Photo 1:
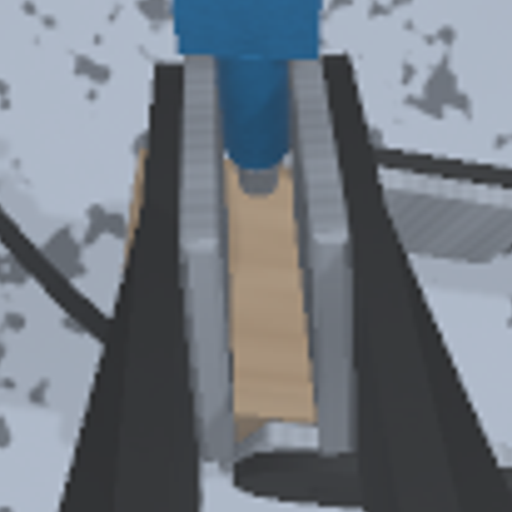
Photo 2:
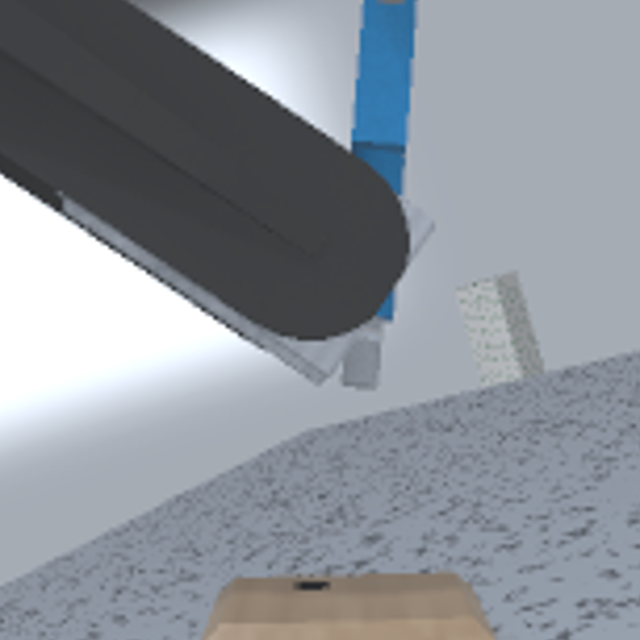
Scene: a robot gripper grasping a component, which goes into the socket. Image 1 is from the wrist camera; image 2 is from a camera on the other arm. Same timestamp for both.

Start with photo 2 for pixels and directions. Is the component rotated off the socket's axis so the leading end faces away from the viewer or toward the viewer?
Toward

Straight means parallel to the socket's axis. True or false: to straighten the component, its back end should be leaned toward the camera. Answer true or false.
true

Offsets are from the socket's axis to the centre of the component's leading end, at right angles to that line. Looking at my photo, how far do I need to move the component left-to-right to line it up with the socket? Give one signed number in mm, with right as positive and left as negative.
-5 mm

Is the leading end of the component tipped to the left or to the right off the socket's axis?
Left

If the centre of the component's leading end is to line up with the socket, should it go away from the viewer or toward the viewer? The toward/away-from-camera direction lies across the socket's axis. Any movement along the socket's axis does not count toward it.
Away
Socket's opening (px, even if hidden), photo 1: (188, 303)
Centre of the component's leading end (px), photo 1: (258, 180)
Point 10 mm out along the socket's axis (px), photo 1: (199, 271)
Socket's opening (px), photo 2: (312, 585)
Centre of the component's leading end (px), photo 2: (359, 386)
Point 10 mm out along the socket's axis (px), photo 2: (309, 491)
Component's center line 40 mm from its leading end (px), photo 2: (388, 11)
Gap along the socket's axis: 21 mm
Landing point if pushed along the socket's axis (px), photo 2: (364, 592)
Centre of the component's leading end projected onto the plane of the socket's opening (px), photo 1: (228, 258)
